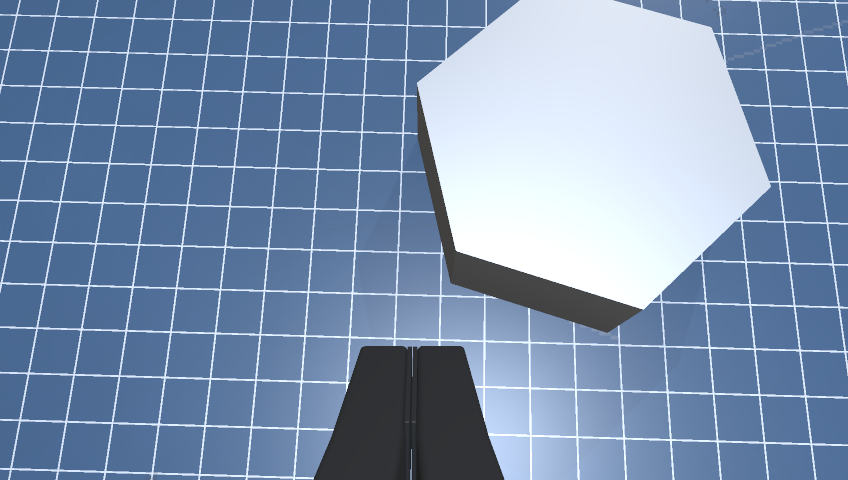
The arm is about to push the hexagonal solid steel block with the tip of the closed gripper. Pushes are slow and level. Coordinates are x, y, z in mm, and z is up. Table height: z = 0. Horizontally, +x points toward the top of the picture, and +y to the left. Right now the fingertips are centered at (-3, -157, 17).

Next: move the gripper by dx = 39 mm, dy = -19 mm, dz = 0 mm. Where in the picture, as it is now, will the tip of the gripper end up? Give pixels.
(511, 168)

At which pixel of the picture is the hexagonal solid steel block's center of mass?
(576, 160)

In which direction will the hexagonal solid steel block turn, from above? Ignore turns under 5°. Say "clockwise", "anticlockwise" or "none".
clockwise
